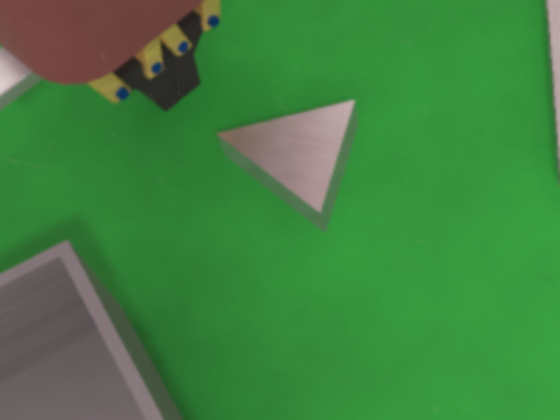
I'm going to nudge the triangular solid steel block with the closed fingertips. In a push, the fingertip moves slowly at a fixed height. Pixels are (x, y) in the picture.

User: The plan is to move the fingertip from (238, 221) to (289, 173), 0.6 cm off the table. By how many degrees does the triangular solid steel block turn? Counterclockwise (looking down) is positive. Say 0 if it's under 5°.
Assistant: 0
